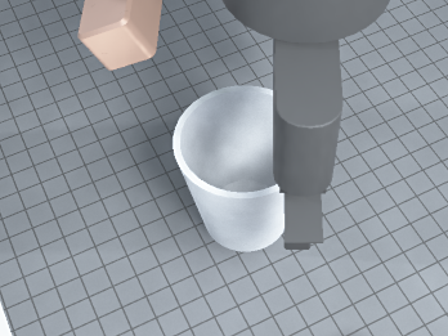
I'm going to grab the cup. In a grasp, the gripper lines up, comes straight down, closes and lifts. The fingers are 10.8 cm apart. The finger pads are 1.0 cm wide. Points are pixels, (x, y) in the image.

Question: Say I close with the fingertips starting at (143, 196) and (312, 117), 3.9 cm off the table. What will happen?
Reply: It's held firmly, and lifts cleanly.
